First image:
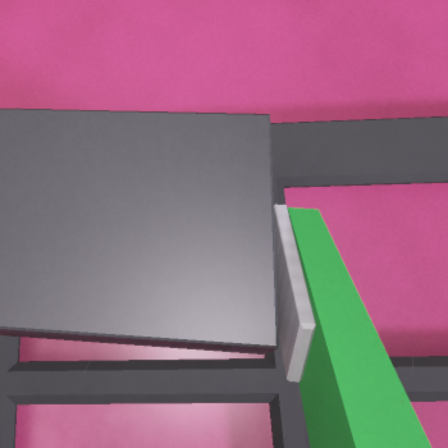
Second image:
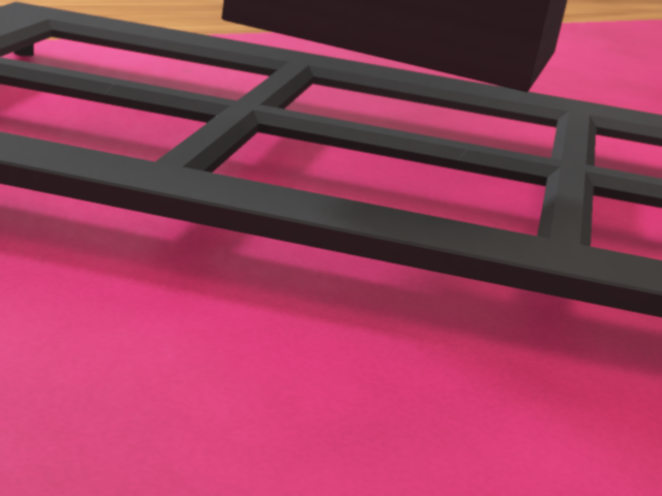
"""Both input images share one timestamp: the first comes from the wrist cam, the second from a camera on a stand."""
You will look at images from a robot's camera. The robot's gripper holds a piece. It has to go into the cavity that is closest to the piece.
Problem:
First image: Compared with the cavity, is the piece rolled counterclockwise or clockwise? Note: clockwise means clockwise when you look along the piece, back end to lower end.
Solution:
clockwise

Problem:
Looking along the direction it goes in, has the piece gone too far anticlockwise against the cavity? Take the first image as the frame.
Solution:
No

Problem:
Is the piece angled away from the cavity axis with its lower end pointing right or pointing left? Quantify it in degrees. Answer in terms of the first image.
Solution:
2.4 degrees right

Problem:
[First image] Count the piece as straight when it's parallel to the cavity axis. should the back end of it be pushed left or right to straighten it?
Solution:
right

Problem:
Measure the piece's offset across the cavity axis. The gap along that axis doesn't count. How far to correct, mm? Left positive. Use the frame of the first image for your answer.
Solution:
1.5 mm

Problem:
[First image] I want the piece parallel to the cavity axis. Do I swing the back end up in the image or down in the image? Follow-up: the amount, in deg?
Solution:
1.3 degrees down
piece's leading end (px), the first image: (136, 259)
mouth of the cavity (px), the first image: (137, 270)
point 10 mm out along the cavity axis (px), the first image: (134, 266)
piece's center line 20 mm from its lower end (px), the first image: (123, 244)
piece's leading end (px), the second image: (395, 38)
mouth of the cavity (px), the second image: (384, 166)
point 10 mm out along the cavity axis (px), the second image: (392, 112)
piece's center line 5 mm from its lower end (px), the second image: (400, 9)
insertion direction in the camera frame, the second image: [-0.13, 0.92, 0.37]
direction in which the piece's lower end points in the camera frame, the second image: [-0.16, 0.91, 0.39]
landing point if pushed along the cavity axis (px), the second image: (376, 165)
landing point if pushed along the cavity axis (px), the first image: (143, 270)
